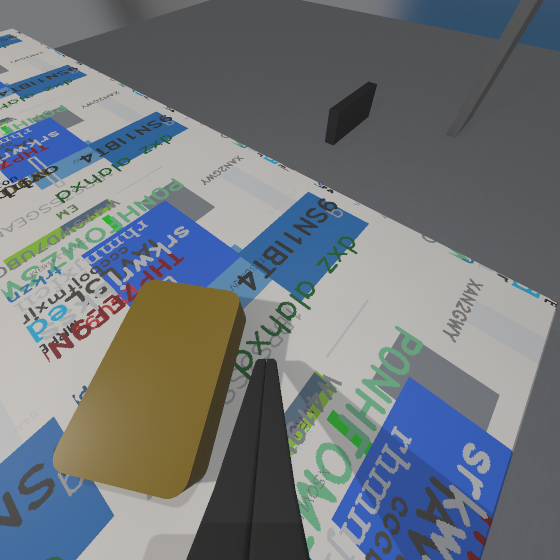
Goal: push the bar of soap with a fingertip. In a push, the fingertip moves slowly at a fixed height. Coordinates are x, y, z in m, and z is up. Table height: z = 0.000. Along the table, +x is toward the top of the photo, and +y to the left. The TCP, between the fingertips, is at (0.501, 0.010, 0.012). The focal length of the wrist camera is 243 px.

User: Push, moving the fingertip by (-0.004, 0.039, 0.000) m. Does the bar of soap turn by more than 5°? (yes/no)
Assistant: no

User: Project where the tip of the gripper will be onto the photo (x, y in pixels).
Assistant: (193, 368)

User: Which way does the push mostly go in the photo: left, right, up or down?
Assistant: left

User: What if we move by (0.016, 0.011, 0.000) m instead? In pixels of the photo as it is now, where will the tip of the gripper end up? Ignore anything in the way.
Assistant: (248, 332)
